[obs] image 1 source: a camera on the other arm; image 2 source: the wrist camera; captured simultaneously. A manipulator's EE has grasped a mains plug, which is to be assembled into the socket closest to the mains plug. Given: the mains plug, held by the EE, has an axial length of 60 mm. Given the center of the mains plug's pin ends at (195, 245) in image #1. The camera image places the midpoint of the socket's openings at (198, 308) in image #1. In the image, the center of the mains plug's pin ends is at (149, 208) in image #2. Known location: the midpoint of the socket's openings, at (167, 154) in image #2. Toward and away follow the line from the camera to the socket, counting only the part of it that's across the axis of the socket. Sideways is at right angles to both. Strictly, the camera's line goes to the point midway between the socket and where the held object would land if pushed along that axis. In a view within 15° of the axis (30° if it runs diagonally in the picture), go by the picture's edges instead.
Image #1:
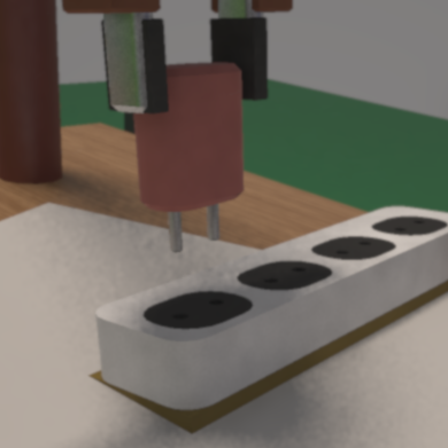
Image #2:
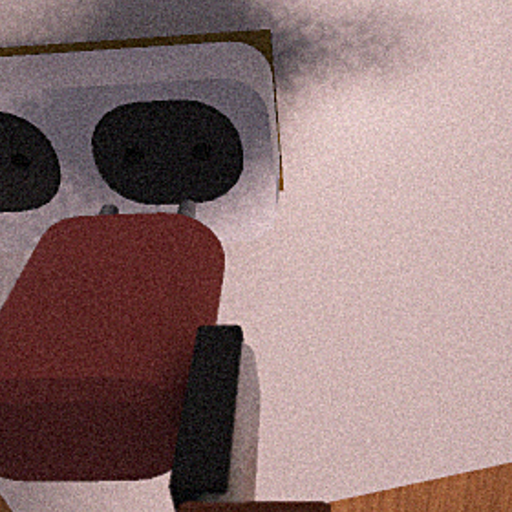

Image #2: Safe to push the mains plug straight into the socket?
Yes. It's lined up and straight, so guide it straight in.

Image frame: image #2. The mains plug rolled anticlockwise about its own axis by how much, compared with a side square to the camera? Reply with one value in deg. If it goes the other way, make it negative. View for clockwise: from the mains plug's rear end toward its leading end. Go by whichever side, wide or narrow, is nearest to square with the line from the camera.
25

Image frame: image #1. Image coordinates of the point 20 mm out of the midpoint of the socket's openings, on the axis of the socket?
(196, 256)

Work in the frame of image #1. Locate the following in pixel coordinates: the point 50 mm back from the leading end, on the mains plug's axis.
(188, 97)

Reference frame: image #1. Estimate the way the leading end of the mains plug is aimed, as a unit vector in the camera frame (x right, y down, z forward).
[0.01, 0.92, 0.39]

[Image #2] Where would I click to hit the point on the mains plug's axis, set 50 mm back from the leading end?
(87, 387)

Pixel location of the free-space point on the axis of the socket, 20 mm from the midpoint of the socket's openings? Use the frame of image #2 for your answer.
(152, 198)

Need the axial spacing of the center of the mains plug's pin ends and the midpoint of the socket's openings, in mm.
24.0 mm

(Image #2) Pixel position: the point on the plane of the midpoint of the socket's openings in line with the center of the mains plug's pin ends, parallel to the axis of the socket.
(167, 155)

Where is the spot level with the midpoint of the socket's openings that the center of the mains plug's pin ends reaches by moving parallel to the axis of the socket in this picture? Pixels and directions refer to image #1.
(198, 308)
